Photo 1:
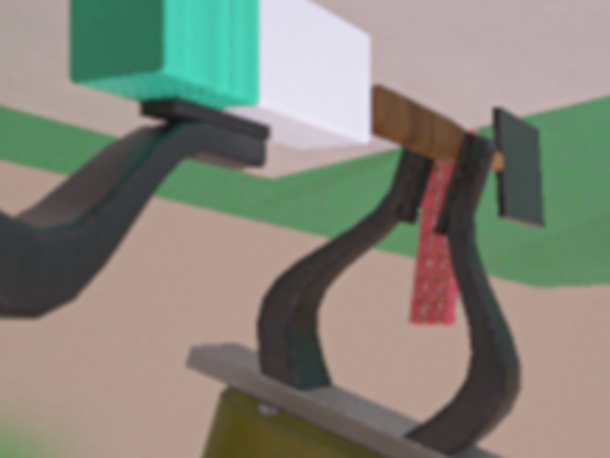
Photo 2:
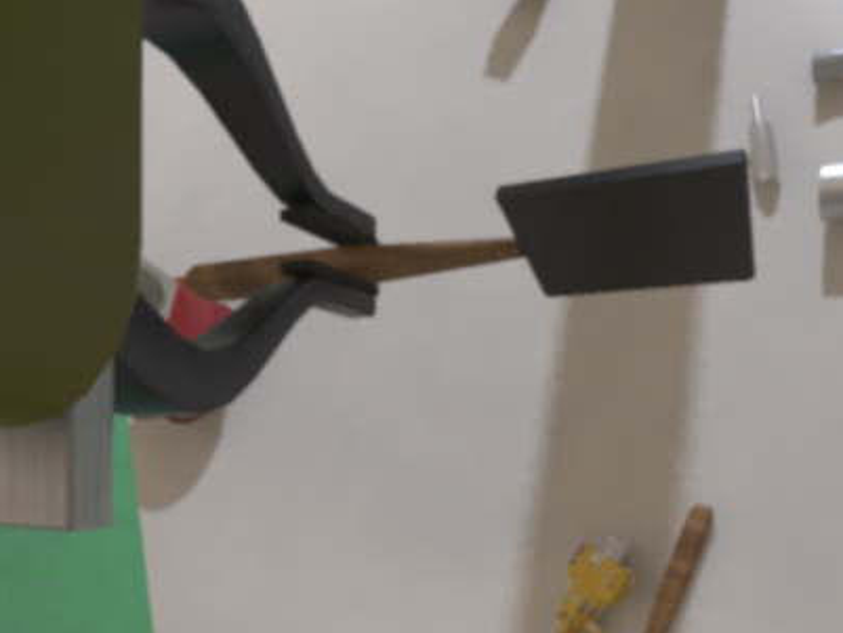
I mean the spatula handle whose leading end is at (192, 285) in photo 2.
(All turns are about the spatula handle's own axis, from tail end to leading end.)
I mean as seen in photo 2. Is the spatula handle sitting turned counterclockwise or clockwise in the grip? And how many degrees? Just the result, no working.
clockwise, 22 deg
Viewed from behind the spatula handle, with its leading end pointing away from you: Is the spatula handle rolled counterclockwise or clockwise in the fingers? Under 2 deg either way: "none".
clockwise
